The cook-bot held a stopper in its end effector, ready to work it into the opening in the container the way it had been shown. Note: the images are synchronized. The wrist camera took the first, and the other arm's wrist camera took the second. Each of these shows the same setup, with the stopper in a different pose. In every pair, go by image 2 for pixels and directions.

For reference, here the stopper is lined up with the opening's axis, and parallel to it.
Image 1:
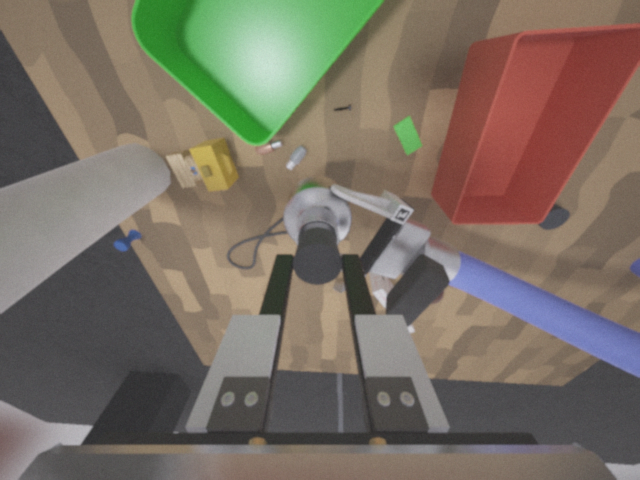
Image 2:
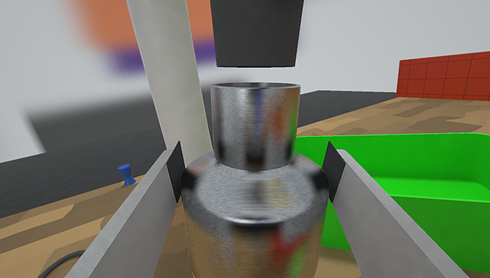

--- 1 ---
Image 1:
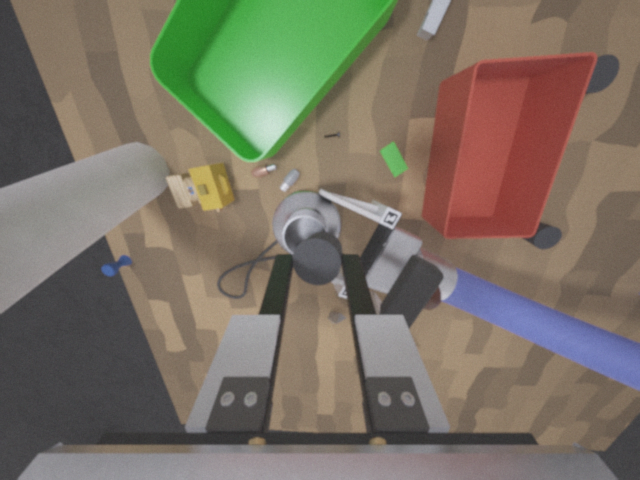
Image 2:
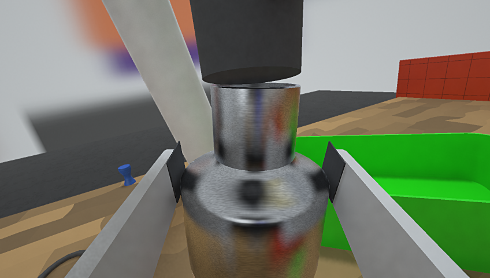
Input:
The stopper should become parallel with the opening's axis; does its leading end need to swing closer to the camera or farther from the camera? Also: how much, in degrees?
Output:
farther, 10 deg

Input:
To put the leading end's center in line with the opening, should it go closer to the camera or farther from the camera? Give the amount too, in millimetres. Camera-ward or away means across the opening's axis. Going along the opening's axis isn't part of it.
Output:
farther, 18.8 mm
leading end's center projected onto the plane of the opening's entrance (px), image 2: [251, 87]
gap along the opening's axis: 3.3 mm

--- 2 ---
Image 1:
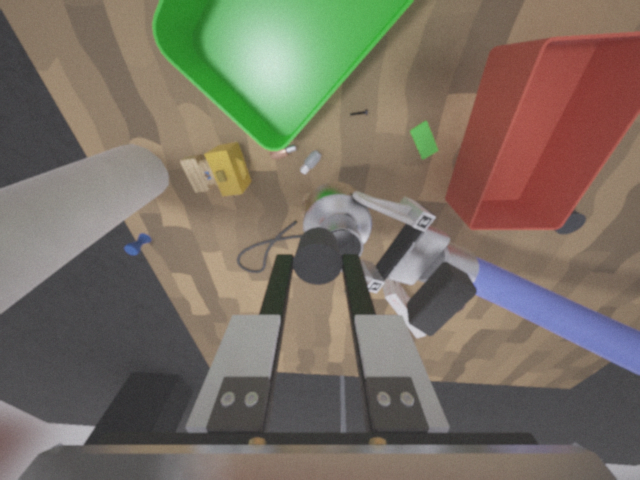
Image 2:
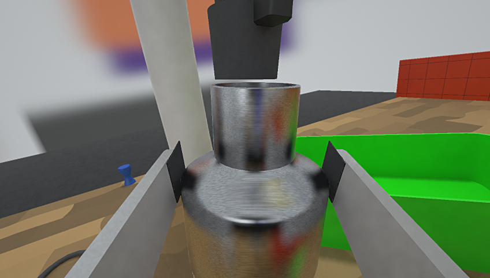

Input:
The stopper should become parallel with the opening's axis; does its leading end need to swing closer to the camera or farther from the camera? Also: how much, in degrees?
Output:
farther, 1 deg

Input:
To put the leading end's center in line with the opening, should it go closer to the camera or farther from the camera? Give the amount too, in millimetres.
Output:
closer, 19.7 mm
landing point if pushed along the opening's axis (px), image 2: [245, 82]
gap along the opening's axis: 1.5 mm
